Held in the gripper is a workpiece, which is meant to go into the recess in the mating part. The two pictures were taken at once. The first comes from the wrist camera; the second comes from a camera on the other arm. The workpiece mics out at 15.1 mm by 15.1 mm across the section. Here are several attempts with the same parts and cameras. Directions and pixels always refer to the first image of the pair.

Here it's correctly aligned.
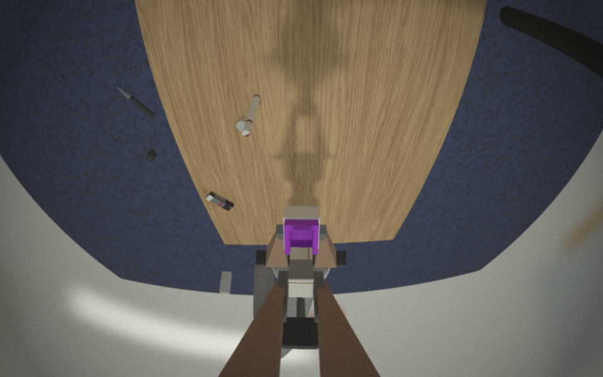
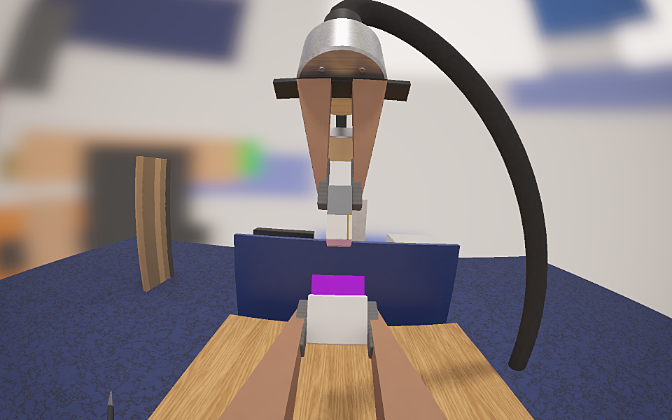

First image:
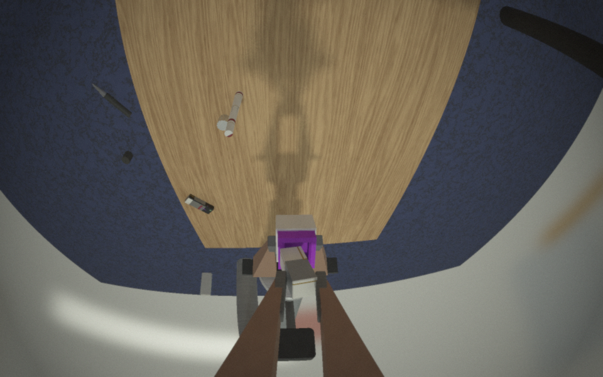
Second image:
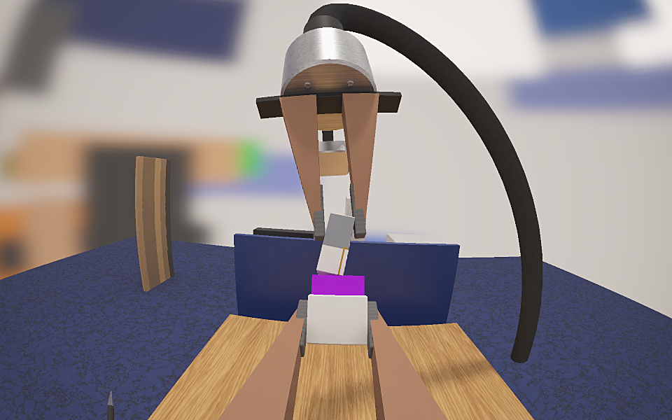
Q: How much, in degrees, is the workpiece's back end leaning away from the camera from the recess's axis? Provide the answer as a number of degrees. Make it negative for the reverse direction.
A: 2
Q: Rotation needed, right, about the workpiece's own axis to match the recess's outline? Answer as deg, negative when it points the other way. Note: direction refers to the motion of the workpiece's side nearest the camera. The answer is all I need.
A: 0
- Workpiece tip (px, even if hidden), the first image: (290, 255)
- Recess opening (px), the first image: (296, 254)
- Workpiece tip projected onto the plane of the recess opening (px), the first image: (290, 254)
